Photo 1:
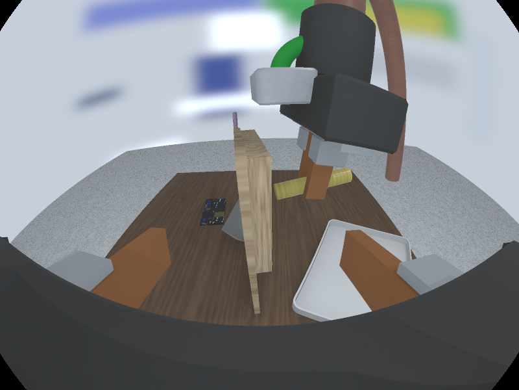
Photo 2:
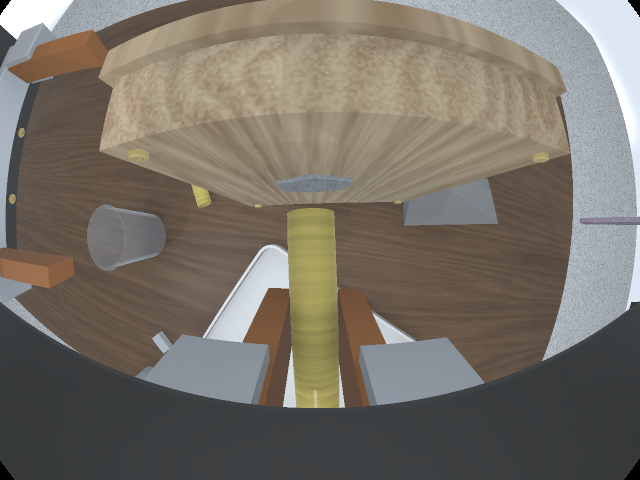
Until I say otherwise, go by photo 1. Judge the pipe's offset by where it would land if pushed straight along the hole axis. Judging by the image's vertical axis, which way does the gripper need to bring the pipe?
Down

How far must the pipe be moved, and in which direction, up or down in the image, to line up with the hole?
2.1 mm down

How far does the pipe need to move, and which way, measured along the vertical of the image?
2.1 mm toward the bottom

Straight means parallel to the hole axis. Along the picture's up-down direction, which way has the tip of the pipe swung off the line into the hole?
Downward

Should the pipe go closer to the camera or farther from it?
Farther

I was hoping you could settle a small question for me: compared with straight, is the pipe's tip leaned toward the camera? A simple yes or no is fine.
No
